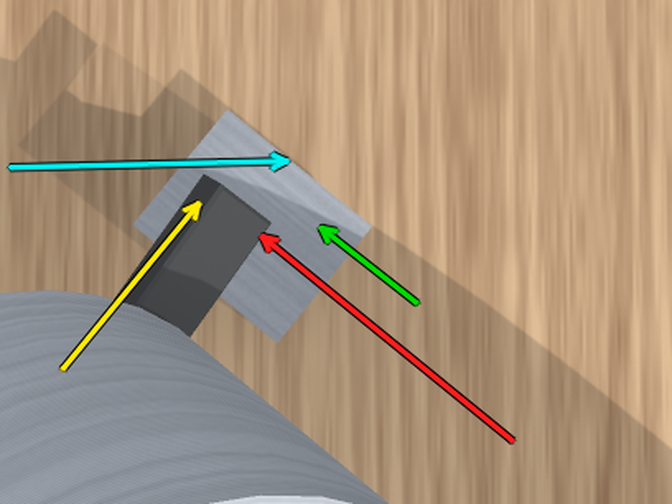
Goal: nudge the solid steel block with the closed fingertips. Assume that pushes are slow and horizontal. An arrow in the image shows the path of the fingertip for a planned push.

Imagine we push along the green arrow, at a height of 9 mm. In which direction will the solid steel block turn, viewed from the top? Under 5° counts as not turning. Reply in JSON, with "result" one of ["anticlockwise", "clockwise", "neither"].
{"result": "anticlockwise"}
